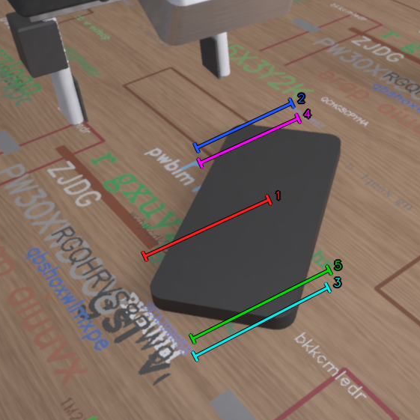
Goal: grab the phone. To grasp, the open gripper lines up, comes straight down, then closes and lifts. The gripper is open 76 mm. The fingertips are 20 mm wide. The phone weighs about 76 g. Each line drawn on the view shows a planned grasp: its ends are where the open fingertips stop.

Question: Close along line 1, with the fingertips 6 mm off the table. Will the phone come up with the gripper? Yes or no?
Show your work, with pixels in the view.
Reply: Open fingertips: [144, 256] and [268, 199]
Way in: a finger hits the phone at [279, 204].
Answer: No
